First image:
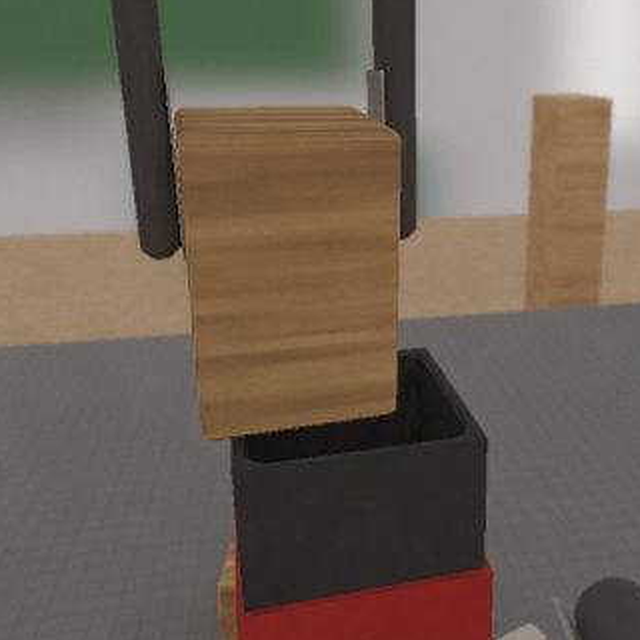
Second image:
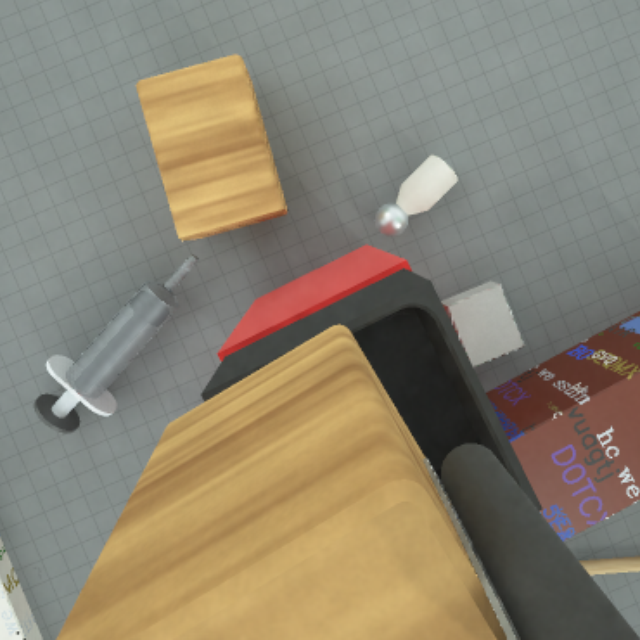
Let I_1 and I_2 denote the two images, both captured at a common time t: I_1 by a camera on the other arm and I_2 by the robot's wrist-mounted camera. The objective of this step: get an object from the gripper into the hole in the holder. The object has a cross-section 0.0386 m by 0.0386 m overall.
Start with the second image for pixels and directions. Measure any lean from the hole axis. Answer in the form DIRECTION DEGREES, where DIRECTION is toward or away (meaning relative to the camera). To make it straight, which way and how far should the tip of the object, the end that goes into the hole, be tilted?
away 3
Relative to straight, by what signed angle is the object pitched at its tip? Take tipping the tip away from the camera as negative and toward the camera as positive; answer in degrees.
+3°
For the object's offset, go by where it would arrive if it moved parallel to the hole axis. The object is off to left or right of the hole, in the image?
Left
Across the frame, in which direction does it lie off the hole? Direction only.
left
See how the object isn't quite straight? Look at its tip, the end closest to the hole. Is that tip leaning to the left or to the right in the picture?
Left
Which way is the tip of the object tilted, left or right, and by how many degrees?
Left, 2 degrees
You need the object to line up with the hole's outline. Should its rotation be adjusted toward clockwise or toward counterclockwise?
It should be adjusted toward clockwise.
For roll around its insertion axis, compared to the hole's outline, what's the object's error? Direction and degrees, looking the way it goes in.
Counterclockwise 4°
